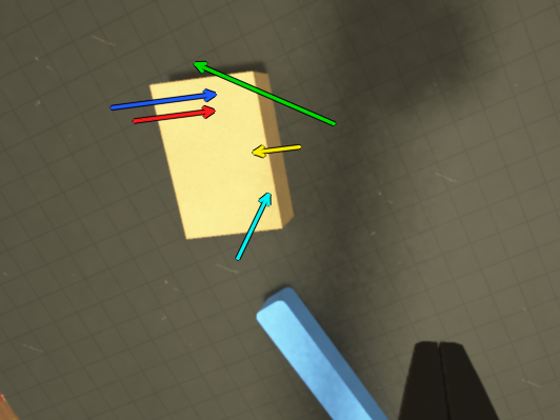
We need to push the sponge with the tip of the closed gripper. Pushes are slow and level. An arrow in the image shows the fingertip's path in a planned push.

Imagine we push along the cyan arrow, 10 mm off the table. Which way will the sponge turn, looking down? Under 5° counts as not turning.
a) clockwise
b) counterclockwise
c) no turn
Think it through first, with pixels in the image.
The push goes from (237, 258) to (268, 195).
In the image, it goes mostly up.
The center of mass is at (227, 155).
The push's line passes right of the center of mass.
Pushing up, right of the center of mass, turns it counterclockwise.
Answer: b
